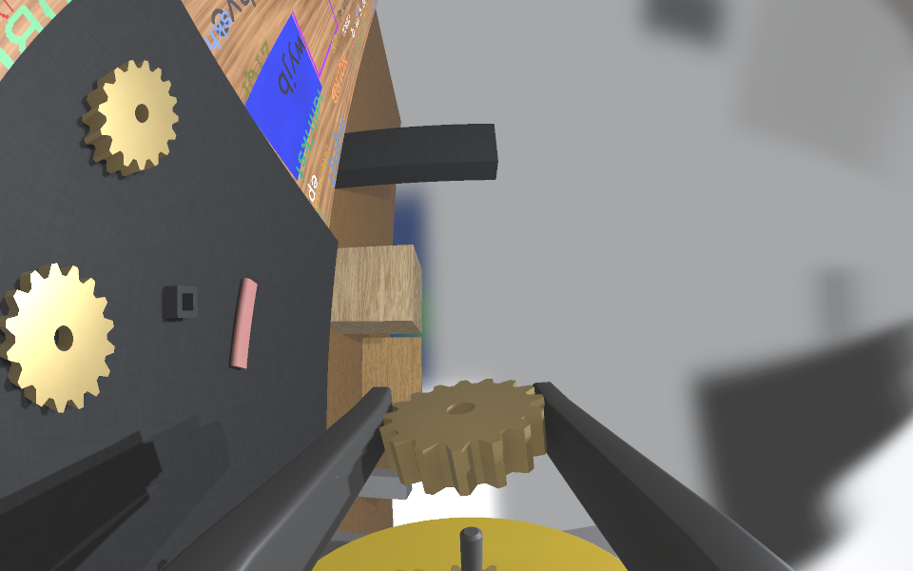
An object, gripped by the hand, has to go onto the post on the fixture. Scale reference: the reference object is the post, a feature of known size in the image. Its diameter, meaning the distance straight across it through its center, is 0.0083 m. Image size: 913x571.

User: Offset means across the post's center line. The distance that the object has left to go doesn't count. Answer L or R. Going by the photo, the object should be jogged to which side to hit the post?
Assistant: R

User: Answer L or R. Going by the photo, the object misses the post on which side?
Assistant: L

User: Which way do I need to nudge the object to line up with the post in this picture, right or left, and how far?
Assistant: Right, 1 mm

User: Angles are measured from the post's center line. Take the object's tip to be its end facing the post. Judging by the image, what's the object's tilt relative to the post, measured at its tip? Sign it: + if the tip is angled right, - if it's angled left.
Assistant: 7°

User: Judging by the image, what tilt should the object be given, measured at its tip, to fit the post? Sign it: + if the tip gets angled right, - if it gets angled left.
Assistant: -7°
